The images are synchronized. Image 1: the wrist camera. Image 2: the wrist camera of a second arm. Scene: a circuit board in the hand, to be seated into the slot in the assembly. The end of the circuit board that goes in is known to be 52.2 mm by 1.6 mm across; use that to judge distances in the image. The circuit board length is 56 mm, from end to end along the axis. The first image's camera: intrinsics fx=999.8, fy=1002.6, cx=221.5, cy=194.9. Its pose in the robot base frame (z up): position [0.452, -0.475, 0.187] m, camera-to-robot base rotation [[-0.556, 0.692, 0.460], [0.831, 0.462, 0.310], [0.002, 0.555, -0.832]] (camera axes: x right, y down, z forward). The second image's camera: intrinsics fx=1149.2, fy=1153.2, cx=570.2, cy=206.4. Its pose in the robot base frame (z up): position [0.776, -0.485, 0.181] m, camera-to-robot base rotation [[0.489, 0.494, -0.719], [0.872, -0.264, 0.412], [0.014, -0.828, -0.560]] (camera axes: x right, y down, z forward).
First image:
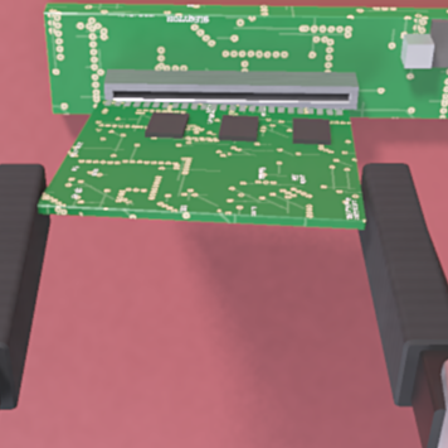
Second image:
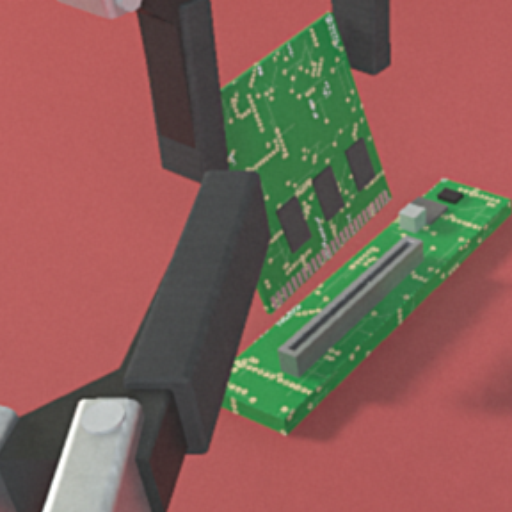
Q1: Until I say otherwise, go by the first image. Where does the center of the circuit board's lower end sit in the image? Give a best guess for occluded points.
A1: (223,107)
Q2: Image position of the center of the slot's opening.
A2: (231,96)
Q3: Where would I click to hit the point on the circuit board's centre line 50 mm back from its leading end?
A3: (203,201)
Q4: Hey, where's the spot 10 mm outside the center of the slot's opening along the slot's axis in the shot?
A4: (231,118)
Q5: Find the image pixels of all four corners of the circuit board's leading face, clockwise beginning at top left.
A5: (103,99), (345,109), (345,116), (103,106)
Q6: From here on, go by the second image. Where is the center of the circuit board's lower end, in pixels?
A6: (333,253)
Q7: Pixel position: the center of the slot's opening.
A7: (354,291)
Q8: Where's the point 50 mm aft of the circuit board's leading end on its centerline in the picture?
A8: (271,83)
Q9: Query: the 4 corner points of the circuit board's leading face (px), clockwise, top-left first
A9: (268,312), (386,199), (391,199), (273,313)
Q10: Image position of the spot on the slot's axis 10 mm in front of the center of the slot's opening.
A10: (351,261)
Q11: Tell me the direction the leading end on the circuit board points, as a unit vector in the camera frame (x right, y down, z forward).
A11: [0.19, 0.83, 0.53]
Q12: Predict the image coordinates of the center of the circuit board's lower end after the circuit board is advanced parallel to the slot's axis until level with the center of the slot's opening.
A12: (338,291)
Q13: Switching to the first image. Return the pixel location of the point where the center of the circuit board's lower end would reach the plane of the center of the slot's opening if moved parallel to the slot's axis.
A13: (223,80)
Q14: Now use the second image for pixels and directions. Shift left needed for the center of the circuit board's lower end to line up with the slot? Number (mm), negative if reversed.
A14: -4.3
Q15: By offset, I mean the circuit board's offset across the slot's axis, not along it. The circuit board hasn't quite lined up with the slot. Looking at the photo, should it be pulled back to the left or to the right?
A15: It should be pulled back to the right.
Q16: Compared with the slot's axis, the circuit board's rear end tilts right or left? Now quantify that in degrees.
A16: left, 11°
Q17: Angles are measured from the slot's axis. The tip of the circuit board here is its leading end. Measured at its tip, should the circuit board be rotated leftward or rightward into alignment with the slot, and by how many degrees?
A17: Leftward, 11°
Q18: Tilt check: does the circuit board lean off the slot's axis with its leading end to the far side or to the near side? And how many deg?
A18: near side, 4°
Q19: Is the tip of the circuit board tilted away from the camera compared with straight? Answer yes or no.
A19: no
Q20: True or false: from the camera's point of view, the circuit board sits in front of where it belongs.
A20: False
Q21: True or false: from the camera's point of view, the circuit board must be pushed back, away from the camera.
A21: False
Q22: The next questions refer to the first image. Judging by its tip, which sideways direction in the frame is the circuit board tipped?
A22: Right
